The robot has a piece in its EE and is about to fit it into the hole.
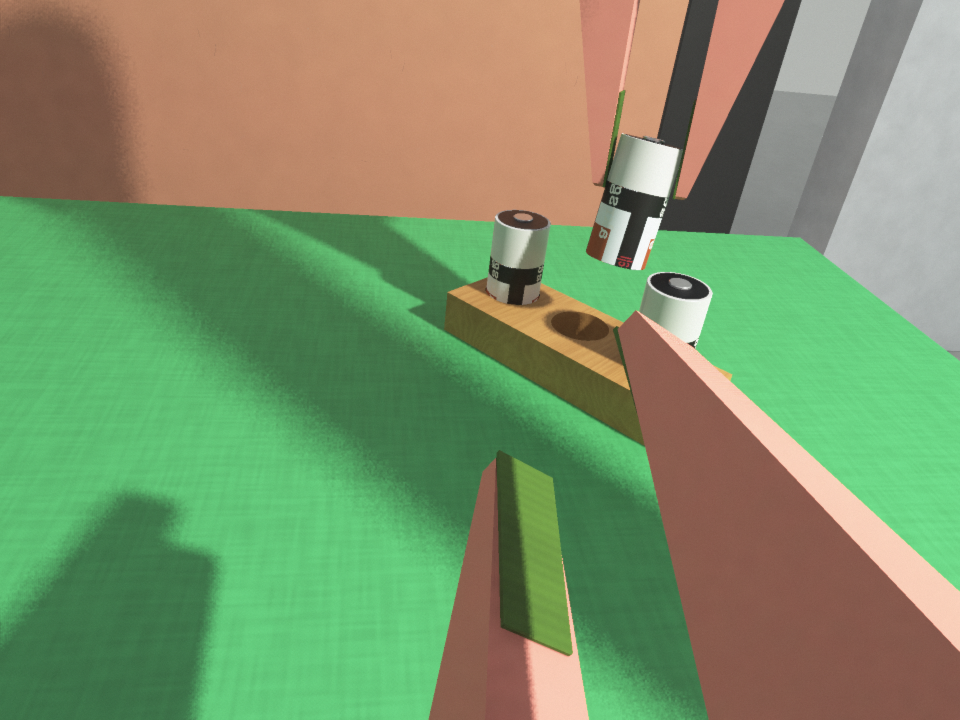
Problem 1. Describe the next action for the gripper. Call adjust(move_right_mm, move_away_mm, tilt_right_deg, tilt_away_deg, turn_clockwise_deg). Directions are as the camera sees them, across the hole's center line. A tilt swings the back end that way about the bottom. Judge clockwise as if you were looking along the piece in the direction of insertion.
adjust(-8.9, 3.8, -5, -11, 0)
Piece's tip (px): (614, 260)
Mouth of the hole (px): (580, 325)
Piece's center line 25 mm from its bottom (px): (633, 202)
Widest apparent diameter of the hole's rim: 59 px
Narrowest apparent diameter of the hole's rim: 27 px
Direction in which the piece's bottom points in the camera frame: [-0.24, 0.90, 0.36]
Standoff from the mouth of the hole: 36.1 mm
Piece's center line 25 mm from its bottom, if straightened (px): (627, 203)
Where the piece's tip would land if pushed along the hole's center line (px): (598, 333)
